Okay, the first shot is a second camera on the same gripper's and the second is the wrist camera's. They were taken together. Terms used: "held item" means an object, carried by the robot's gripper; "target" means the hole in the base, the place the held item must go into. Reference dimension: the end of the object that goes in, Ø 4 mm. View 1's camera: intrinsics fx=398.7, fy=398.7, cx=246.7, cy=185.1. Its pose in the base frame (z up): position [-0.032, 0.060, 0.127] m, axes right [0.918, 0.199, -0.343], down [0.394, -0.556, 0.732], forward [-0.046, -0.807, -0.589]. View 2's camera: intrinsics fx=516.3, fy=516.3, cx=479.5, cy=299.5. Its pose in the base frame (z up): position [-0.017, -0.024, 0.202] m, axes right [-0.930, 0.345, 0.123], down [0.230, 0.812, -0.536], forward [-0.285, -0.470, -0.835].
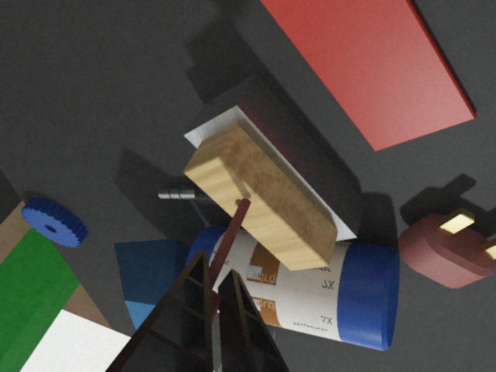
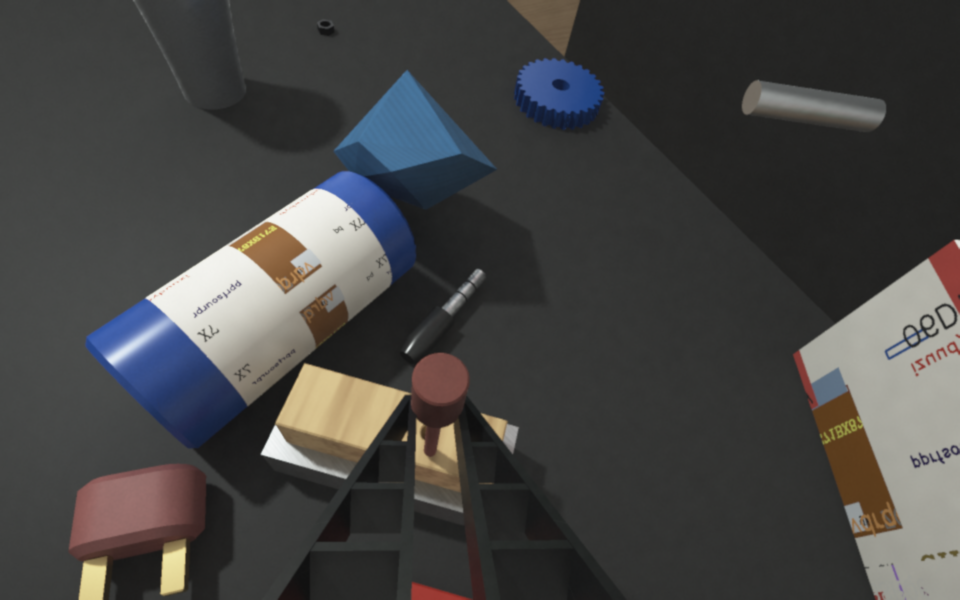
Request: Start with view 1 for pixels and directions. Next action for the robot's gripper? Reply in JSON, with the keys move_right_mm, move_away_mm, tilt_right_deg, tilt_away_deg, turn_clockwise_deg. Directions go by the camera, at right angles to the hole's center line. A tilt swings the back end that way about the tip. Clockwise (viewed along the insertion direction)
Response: {"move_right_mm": -1.4, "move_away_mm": 6.1, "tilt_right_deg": 0, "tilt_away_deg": 0, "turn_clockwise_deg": 0}
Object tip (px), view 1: (246, 201)
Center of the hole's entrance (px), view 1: (241, 204)
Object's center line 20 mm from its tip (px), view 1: (226, 244)
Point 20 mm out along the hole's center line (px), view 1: (221, 245)
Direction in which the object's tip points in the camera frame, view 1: [0.35, -0.73, 0.59]
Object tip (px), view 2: (430, 450)
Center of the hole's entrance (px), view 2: (429, 432)
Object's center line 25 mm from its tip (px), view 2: (434, 422)
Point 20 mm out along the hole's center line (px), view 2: (432, 409)
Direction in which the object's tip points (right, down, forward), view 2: [-0.13, 0.54, 0.83]
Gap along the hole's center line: 2 mm
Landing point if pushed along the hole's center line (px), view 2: (429, 452)
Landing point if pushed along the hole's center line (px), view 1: (247, 197)
